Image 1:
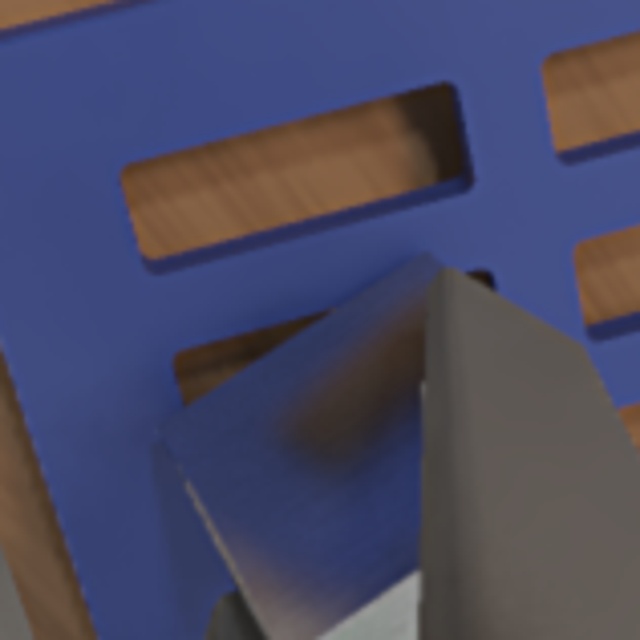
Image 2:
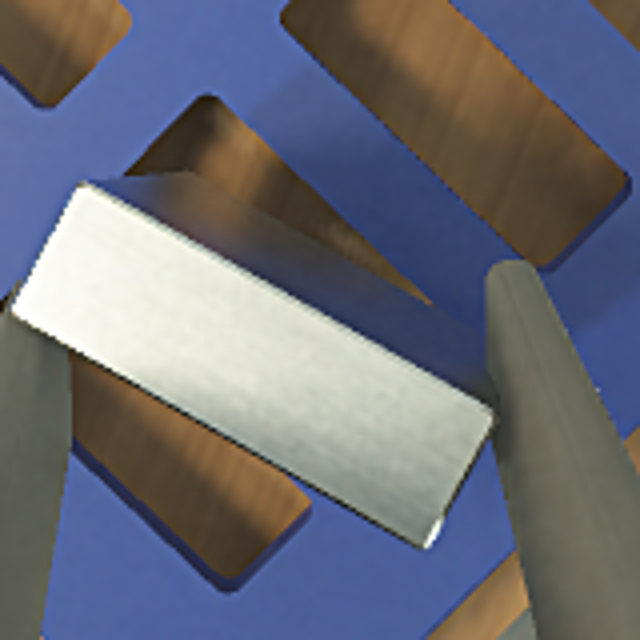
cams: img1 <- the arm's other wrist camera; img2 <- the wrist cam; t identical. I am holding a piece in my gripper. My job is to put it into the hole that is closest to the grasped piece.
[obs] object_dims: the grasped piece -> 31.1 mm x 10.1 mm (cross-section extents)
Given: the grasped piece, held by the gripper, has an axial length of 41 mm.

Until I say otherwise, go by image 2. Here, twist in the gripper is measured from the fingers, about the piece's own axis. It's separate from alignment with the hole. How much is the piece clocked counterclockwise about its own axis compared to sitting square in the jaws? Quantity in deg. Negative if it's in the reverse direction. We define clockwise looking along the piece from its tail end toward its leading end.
-31
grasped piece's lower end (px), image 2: [314, 308]
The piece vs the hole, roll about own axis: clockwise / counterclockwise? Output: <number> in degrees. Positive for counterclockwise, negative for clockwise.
16
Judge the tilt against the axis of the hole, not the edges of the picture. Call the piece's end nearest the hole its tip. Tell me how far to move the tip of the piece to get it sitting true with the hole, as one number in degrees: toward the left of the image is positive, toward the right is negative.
6°
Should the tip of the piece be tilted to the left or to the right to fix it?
The tip should be tilted to the left.
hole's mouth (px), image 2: [296, 265]
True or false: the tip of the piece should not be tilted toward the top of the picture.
False
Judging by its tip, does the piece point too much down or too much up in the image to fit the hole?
down
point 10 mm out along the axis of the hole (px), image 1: [363, 407]
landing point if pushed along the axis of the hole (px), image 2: [314, 300]
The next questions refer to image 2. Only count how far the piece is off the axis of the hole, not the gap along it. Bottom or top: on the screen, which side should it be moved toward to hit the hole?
top
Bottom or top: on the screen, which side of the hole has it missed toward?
bottom
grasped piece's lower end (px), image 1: [316, 375]
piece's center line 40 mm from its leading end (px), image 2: [251, 362]
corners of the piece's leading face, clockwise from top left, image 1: [152, 427], [428, 246], [471, 325], [205, 502]
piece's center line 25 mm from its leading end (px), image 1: [409, 495]
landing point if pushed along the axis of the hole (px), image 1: [310, 359]
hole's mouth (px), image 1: [344, 360]
